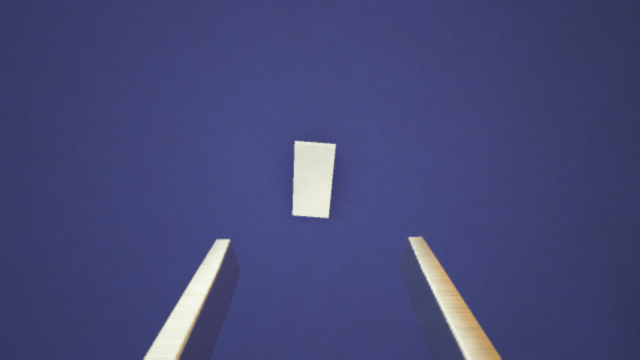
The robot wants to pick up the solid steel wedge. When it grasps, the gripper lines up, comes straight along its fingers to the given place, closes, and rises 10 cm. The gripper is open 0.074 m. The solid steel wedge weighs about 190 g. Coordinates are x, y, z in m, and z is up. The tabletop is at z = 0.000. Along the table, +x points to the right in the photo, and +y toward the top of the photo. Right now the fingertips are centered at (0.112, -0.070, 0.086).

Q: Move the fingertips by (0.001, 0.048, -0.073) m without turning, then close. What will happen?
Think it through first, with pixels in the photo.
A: Open fingertips: (271, 165) and (370, 163)
Their height above the table: 0.013 m
Way in: clear.
The fingers overlap it by 0.010 m from their tips.
Width at the pads: 0.028 m
Once gripped, the pads press on it head-on.
Weight: about 190 g
Center of mass: (313, 172)
The pads can hold that.
Answer: It's held firmly, and lifts cleanly.
